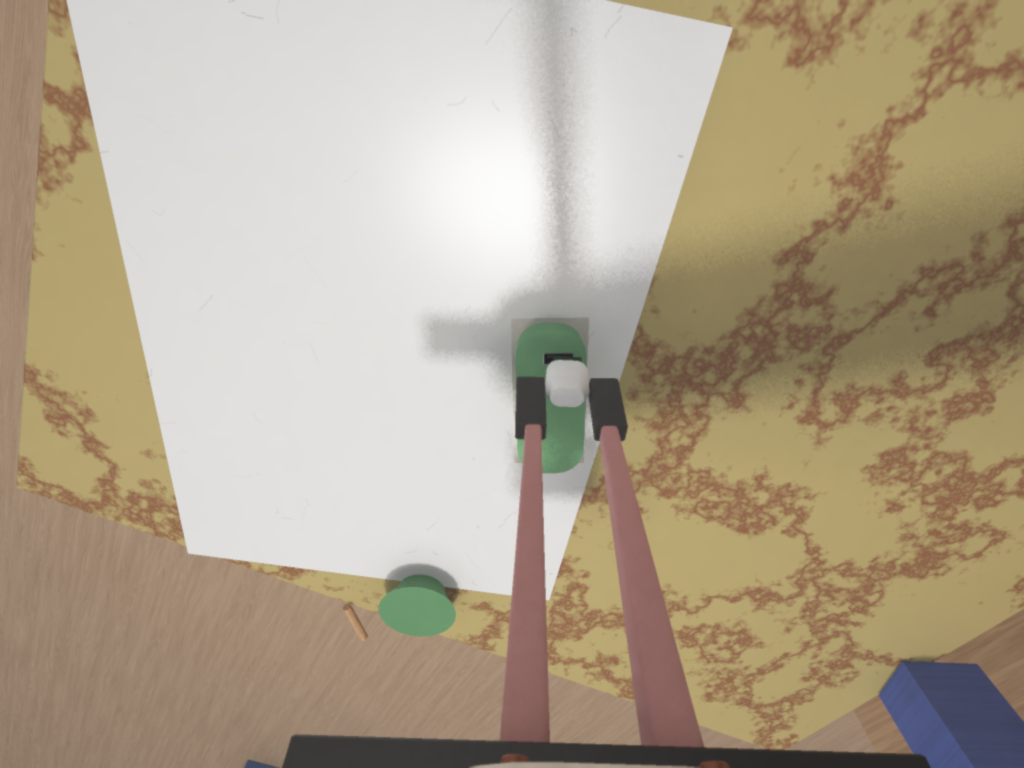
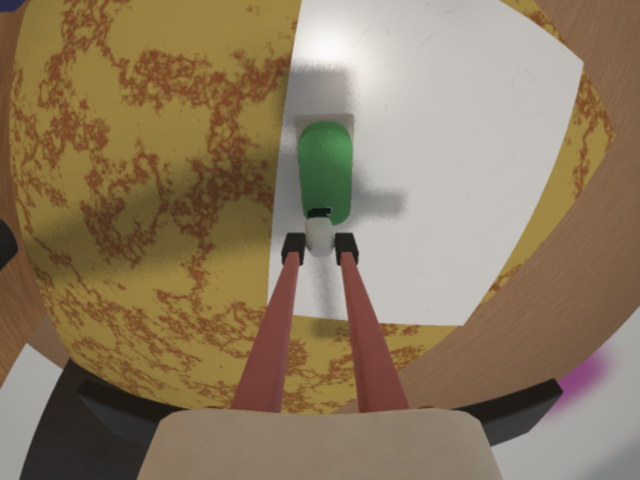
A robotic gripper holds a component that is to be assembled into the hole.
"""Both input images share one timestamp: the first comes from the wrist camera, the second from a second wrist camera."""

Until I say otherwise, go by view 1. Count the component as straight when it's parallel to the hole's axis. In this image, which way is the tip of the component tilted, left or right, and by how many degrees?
Right, 5 degrees
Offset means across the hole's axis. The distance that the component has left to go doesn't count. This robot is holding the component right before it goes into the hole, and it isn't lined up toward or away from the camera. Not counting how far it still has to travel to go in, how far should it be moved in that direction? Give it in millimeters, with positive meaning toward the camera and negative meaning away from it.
+1.3 mm
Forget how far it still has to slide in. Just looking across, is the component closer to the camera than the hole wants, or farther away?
farther away
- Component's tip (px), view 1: (567, 361)
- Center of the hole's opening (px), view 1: (558, 358)
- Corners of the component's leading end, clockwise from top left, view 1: (553, 355), (581, 356), (581, 366), (552, 365)
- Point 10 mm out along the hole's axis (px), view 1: (560, 366)
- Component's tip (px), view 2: (316, 212)
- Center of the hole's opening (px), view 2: (321, 211)
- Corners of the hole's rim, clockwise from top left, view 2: (312, 208), (331, 208), (331, 213), (312, 214)
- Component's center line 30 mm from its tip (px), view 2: (320, 243)
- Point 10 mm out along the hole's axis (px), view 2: (322, 220)
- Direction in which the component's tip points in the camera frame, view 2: [-0.08, -0.65, 0.75]
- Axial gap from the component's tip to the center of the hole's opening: 0.20 cm
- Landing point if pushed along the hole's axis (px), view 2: (316, 210)
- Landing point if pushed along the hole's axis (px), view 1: (566, 359)
